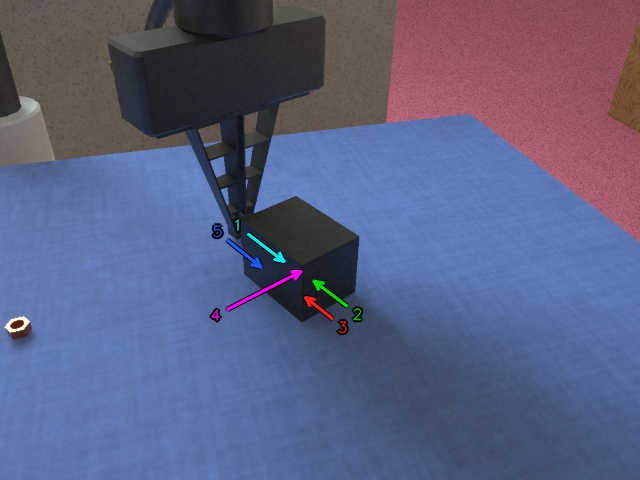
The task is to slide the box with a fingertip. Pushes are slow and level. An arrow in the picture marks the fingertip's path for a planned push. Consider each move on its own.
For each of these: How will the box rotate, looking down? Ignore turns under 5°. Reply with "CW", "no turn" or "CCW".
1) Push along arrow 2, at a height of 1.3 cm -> no turn
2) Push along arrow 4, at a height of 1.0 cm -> no turn
